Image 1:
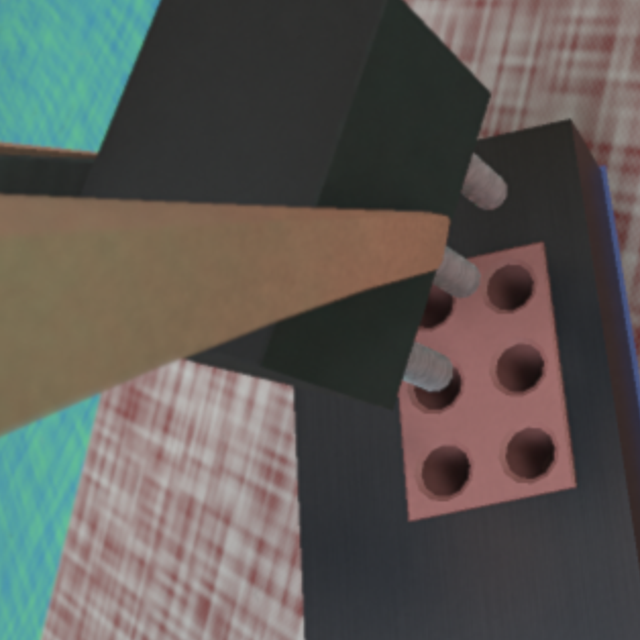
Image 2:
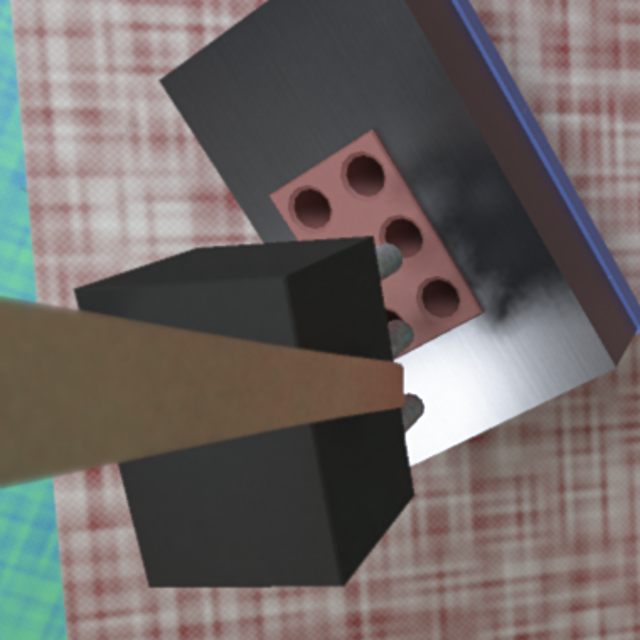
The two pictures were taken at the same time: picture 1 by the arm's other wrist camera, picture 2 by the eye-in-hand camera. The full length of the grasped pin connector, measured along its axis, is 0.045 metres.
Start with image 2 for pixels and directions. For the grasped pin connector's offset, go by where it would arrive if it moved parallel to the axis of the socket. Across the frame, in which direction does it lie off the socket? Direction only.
right
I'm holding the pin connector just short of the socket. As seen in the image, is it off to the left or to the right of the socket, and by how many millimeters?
To the right, 5.4 mm
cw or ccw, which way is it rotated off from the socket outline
cw
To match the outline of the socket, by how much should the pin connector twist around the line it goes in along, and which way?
Anticlockwise, 24°.
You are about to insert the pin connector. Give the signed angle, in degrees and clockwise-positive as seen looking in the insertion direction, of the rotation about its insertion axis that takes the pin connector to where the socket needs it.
-24°
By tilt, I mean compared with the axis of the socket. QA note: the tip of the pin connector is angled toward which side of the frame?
Left
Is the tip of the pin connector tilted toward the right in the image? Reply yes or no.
no
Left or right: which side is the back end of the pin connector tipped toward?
Right
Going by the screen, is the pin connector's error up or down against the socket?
The error is down on the screen.
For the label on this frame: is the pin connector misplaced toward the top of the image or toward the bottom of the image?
Bottom
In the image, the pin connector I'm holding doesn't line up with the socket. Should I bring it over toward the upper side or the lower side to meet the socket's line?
upper
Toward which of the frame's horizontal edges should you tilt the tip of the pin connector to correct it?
Toward the top edge
